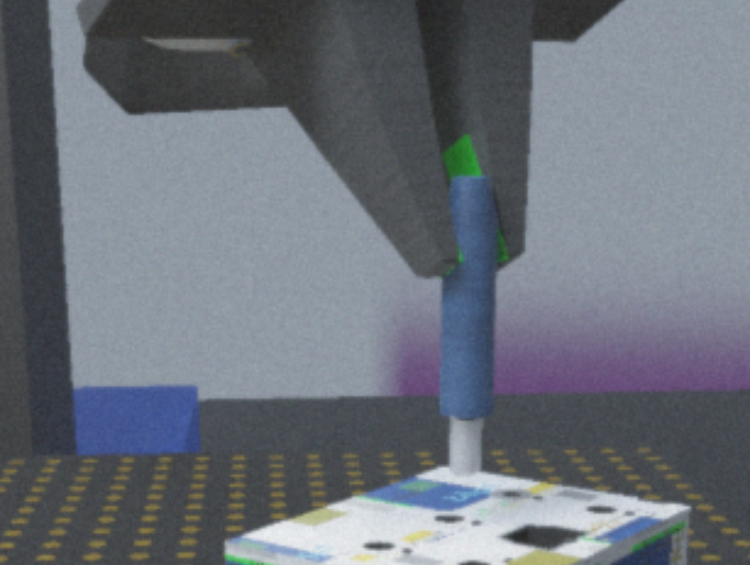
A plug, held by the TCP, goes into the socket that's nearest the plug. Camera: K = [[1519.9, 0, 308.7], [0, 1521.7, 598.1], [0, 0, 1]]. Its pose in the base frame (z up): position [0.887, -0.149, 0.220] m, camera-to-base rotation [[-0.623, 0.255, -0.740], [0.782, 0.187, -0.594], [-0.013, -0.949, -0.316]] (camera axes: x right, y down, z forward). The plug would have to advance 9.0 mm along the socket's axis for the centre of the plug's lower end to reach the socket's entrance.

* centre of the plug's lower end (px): [465, 474]
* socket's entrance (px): [449, 518]
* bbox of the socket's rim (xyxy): [432, 514, 465, 523]
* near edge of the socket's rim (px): [449, 523]
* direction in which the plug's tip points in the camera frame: [0.01, 0.95, 0.32]
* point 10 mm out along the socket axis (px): [450, 464]
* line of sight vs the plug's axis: 76°
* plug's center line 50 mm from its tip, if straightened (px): [470, 180]
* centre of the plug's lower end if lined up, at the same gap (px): [450, 469]
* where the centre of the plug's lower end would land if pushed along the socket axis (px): [464, 523]

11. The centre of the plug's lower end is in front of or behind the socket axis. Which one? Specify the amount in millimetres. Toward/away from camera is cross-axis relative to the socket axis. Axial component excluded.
in front, 3.1 mm

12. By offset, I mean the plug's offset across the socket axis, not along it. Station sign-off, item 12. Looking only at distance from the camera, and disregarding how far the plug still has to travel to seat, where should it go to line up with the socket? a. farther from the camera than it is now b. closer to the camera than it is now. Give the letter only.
a

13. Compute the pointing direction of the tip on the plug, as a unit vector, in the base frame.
[0.00, 0.00, -1.00]

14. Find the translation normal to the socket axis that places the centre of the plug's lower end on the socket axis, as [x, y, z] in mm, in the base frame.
[-1.1, -3.9, 0.0]

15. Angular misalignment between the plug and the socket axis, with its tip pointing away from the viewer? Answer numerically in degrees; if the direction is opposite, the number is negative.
0
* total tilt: 0°
